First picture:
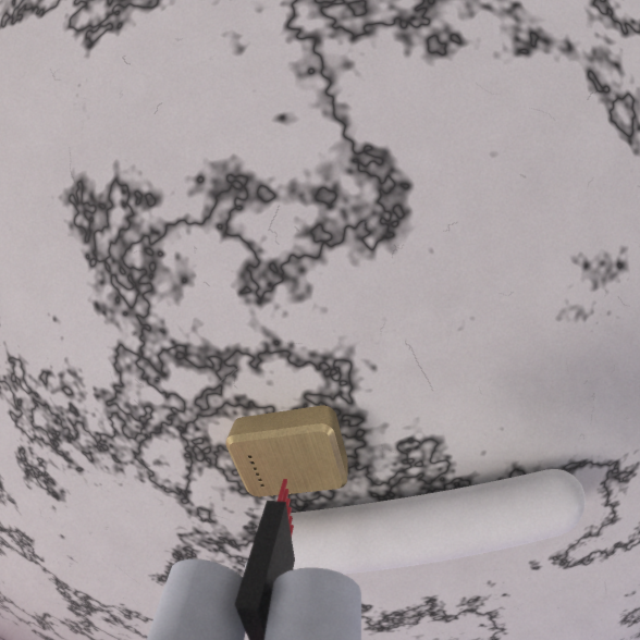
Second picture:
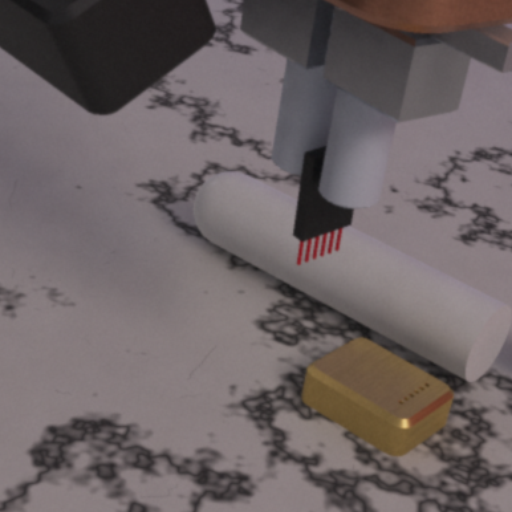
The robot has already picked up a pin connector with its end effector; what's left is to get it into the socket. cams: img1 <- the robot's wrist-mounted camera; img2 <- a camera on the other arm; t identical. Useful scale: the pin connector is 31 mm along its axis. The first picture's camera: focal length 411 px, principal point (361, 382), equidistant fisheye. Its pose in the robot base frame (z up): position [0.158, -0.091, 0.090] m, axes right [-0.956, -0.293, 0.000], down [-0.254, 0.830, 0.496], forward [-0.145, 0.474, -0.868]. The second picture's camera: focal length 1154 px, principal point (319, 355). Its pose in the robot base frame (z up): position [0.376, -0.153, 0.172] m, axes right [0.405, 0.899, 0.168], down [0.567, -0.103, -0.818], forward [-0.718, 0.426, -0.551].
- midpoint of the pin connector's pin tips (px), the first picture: (288, 504)
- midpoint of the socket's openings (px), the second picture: (414, 393)
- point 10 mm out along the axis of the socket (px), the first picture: (249, 493)

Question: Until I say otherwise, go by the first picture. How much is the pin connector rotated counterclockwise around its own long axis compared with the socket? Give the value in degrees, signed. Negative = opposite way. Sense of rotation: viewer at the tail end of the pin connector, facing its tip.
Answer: -10

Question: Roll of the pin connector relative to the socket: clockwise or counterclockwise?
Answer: clockwise
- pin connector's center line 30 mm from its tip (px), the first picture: (257, 629)
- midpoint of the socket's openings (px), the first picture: (256, 471)
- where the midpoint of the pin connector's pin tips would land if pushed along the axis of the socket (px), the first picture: (308, 400)

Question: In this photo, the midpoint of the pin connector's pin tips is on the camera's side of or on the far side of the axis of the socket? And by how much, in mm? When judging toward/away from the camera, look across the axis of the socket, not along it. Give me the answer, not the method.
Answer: camera's side, 32.3 mm

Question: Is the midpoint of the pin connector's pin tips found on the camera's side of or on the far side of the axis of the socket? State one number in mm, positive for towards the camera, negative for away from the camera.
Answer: 32.3

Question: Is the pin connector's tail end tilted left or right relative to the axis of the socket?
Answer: left

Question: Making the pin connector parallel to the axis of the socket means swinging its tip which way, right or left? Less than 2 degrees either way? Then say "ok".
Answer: left
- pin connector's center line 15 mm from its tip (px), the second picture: (326, 205)
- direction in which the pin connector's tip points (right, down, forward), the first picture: [0.03, -0.43, 0.90]

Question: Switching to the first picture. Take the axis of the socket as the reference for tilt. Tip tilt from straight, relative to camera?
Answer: 3° away from the camera.

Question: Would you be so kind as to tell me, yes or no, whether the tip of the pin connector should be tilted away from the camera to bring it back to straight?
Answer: No
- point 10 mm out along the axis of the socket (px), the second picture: (422, 363)
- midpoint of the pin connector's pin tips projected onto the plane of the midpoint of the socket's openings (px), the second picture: (293, 384)
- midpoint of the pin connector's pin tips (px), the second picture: (317, 257)

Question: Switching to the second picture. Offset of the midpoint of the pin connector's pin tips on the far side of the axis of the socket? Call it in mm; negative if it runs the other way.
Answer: -8.8

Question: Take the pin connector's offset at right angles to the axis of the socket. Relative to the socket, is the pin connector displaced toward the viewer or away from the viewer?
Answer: Toward the viewer

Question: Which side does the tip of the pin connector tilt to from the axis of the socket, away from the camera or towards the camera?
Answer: away

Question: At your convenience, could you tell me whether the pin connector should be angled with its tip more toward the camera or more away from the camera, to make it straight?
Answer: Toward
